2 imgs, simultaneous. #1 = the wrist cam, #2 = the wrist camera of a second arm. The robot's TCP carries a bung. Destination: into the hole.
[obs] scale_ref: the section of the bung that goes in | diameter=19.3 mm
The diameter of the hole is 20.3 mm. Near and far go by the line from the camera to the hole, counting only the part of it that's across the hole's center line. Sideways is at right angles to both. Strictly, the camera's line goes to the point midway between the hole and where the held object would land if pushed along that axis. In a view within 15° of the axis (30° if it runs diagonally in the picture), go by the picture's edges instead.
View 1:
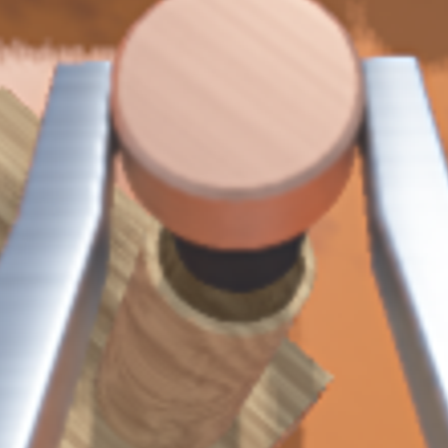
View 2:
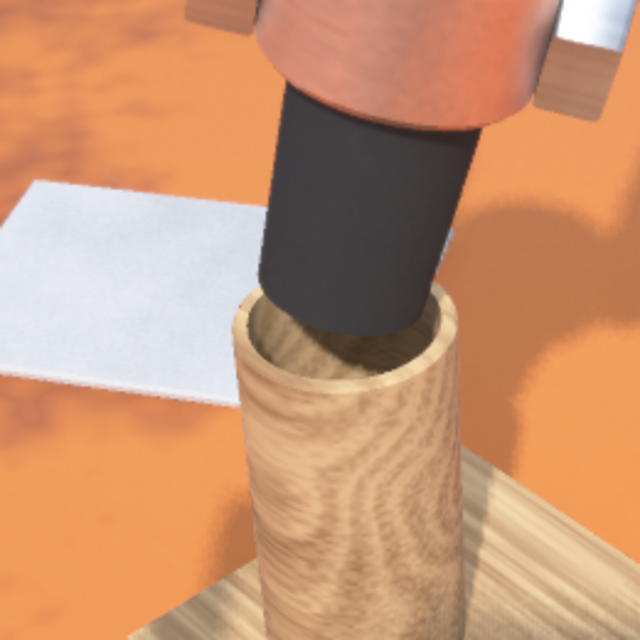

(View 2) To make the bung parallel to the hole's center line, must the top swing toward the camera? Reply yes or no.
Yes
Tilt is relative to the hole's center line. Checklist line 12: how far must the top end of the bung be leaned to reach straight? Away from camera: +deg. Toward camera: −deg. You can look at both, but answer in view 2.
-3.8°
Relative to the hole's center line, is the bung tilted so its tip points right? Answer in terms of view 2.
No
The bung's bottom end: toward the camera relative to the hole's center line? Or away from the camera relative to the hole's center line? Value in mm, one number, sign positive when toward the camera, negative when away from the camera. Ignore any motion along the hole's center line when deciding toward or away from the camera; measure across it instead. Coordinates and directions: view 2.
1
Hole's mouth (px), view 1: (231, 254)
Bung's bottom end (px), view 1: (239, 230)
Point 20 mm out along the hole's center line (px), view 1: (269, 176)
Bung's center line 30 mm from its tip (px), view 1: (237, 123)
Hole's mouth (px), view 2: (344, 320)
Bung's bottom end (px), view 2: (341, 288)
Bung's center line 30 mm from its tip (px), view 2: (404, 19)
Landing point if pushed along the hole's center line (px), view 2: (343, 325)
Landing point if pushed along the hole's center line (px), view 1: (230, 248)
